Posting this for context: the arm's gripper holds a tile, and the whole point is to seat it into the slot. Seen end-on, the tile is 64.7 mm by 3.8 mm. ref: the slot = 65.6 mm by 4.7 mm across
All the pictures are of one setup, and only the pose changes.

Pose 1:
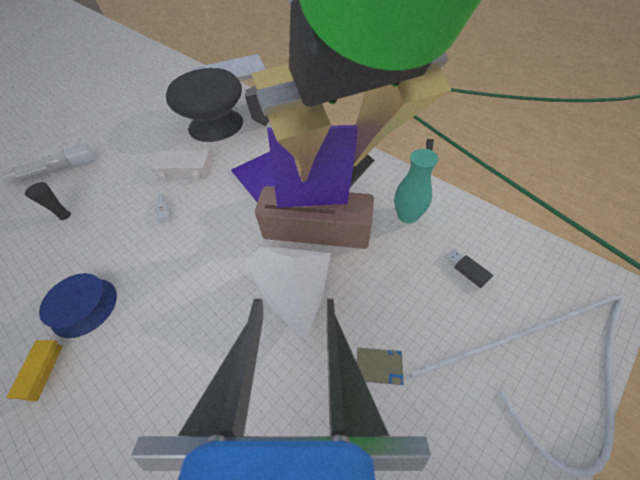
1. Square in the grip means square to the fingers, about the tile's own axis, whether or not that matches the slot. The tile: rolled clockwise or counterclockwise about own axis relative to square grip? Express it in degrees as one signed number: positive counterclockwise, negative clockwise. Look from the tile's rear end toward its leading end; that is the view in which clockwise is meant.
-17

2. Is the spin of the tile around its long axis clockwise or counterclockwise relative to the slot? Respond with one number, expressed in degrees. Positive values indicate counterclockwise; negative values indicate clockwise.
+14

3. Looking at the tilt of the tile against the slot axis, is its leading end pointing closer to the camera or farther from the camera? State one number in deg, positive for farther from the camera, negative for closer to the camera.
+1

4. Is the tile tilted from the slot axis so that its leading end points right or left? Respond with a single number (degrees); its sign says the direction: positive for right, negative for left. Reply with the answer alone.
-4
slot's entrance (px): [299, 209]

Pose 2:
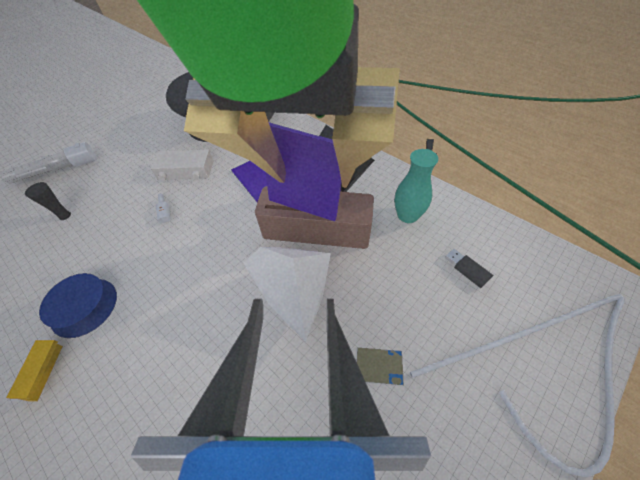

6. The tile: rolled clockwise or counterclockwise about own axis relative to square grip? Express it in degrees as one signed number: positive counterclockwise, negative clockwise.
-12

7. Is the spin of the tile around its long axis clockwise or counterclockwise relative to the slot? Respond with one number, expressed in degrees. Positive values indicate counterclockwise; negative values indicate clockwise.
-12

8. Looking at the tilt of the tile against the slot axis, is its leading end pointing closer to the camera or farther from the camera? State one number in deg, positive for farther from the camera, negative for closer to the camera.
+1

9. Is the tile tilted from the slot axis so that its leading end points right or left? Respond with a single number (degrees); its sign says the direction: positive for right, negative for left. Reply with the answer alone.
-5
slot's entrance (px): [299, 209]

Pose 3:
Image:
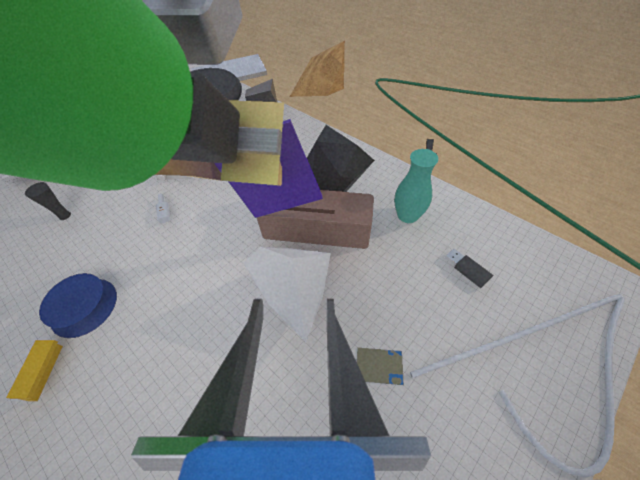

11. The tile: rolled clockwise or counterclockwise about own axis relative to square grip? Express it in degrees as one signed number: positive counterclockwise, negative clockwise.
+15

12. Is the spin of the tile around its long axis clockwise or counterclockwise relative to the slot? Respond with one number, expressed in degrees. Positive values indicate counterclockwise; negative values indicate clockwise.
+15

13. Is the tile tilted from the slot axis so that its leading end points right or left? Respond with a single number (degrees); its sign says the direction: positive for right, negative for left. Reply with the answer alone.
+14
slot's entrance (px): [299, 209]

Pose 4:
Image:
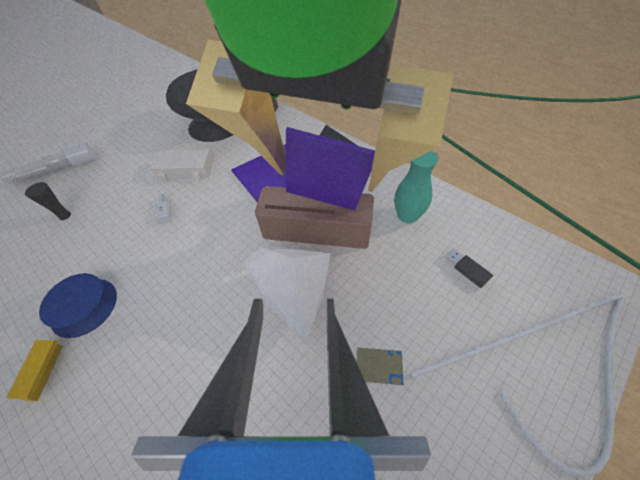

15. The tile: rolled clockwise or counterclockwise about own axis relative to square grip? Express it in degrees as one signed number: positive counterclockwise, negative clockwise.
0

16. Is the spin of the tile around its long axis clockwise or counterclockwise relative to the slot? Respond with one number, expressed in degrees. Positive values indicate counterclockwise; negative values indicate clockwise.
-5

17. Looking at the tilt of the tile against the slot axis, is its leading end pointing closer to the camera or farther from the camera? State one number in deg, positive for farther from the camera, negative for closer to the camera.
+15

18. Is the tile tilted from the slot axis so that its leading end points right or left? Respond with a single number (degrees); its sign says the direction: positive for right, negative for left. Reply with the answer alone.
-6
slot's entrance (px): [299, 209]

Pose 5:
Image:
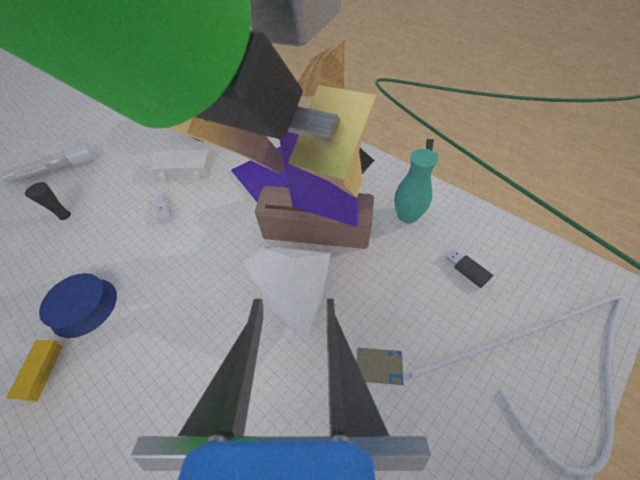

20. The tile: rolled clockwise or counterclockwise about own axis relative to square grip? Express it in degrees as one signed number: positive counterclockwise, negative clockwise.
0

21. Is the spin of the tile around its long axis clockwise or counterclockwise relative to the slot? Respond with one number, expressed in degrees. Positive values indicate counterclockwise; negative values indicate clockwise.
-21

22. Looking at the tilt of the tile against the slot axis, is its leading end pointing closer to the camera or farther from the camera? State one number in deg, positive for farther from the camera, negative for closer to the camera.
-9

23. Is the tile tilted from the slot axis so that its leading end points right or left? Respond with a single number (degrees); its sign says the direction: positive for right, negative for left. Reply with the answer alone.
+2
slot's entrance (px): [299, 209]

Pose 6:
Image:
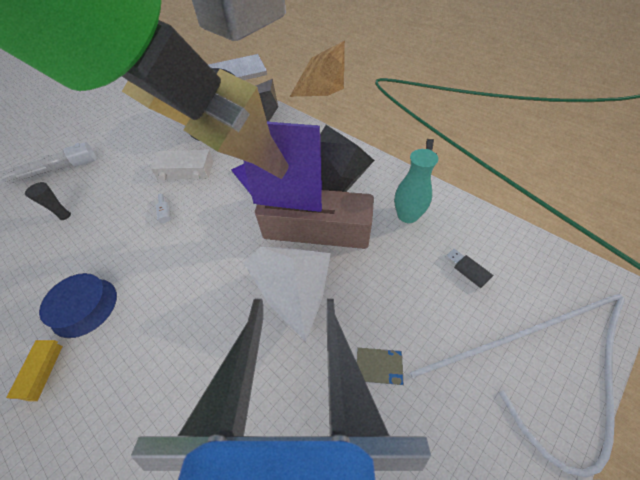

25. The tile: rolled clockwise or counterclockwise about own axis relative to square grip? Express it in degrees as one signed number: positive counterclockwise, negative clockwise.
+28

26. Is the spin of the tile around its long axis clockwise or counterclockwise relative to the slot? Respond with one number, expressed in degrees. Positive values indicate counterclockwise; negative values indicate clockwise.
-2

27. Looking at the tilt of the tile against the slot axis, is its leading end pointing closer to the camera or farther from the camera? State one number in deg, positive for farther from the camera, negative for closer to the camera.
-6

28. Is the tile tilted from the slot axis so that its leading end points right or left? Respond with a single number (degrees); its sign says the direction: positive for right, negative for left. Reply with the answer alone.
-2
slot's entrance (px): [299, 209]

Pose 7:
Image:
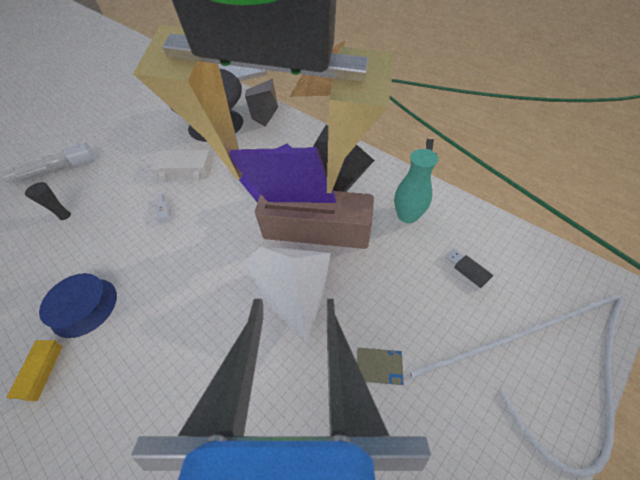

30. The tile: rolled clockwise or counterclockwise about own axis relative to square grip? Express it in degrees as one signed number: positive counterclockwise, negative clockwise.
+3

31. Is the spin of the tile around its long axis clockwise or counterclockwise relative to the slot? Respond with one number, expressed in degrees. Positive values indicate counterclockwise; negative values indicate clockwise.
0

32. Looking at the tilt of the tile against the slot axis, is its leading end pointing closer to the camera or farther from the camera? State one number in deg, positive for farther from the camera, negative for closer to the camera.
+17

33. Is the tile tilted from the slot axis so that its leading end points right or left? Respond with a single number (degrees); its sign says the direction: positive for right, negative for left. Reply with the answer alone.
+12
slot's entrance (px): [299, 209]
